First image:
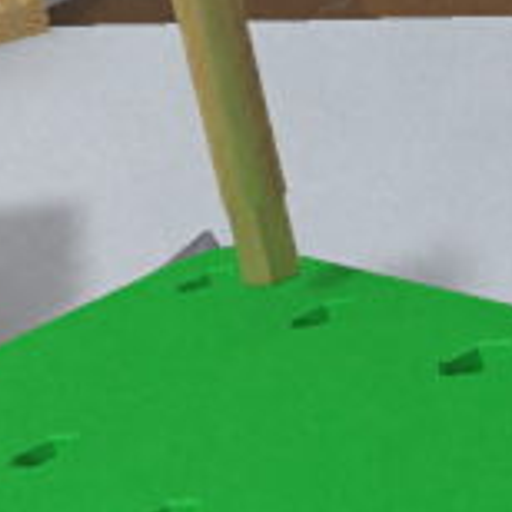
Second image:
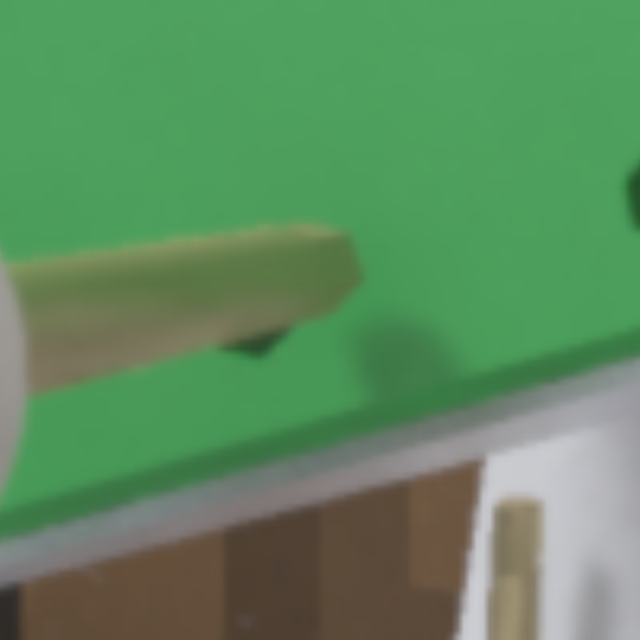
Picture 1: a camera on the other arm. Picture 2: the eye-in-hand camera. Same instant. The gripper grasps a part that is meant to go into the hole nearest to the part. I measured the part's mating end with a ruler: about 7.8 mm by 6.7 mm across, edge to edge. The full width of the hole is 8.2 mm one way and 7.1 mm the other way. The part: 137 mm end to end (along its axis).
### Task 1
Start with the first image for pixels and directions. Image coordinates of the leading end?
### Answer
(273,277)
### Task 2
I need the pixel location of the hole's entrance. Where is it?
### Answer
(322,312)
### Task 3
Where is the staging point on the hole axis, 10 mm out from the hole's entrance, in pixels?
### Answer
(293,234)
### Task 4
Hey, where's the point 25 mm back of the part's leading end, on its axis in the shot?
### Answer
(225,76)
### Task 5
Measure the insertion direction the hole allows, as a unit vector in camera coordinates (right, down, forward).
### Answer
[0.35, 0.91, 0.21]
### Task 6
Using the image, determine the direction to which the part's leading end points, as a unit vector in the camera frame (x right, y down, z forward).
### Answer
[0.24, 0.93, 0.27]
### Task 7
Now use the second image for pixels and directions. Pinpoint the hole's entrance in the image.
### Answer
(248,312)
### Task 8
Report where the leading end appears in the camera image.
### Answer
(320,268)
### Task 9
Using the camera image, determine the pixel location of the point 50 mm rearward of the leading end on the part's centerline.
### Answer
(51,323)
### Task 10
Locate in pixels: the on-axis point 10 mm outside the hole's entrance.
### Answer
(211,308)
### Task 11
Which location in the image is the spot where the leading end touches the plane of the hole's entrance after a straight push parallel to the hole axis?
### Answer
(333,271)
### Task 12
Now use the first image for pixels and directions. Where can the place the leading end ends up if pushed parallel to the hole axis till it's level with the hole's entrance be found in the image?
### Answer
(285,310)
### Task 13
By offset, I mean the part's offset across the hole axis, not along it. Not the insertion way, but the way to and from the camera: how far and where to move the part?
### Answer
6.4 mm closer to the camera
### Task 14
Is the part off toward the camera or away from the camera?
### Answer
away from the camera
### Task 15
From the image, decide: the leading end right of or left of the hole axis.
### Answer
Left
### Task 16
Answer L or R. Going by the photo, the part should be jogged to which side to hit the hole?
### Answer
R
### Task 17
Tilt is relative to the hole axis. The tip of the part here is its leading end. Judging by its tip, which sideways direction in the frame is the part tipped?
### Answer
Left
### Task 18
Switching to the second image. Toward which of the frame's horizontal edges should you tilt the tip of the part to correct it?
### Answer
Toward the bottom edge
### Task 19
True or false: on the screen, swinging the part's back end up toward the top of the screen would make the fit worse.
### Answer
False
